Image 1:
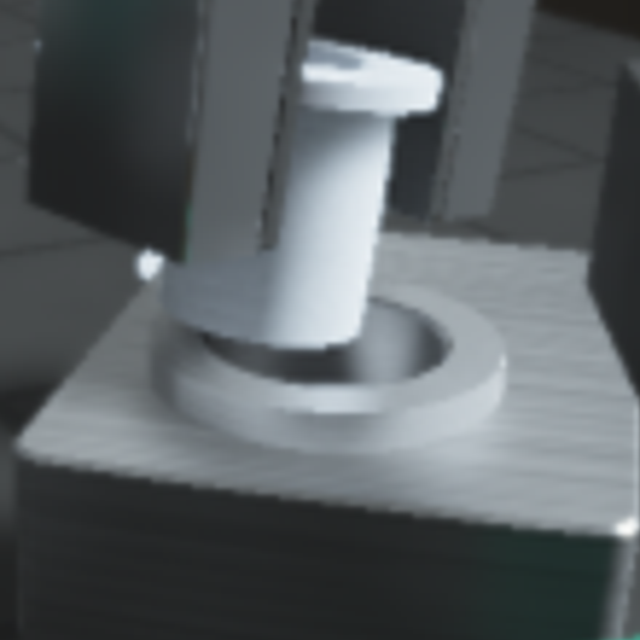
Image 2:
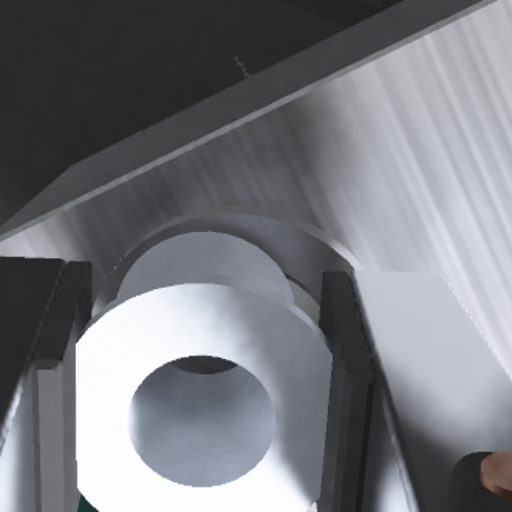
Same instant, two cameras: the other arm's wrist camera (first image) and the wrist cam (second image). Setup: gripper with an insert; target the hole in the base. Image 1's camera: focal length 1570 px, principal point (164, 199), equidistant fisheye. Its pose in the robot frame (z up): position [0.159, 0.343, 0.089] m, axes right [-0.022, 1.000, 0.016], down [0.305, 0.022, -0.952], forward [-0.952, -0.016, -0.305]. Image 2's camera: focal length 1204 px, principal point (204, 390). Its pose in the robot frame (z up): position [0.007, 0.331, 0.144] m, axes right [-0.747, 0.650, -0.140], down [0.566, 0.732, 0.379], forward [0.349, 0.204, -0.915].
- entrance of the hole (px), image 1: (327, 335)
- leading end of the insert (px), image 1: (258, 310)
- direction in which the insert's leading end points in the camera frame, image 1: [-0.13, 0.96, 0.24]
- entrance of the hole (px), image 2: (236, 365)
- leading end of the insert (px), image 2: (205, 318)
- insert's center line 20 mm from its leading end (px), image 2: (201, 417)
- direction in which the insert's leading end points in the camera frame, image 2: [0.02, -0.43, 0.90]
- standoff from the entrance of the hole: 2 mm
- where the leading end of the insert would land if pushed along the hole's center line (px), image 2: (207, 312)
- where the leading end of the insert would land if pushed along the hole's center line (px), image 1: (257, 328)
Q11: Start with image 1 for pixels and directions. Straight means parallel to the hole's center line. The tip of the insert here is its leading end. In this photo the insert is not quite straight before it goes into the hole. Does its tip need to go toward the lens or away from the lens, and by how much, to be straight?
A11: Away from the lens, 4°
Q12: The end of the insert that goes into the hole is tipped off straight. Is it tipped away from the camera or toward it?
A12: toward
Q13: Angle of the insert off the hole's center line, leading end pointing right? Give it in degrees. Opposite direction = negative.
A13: -6
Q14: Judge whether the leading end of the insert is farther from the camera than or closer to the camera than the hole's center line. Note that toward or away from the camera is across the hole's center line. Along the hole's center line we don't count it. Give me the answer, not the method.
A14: farther
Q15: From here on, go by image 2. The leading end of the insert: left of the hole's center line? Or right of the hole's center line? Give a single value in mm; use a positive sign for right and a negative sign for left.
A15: -4
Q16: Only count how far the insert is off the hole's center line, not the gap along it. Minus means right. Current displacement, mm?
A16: 4 mm
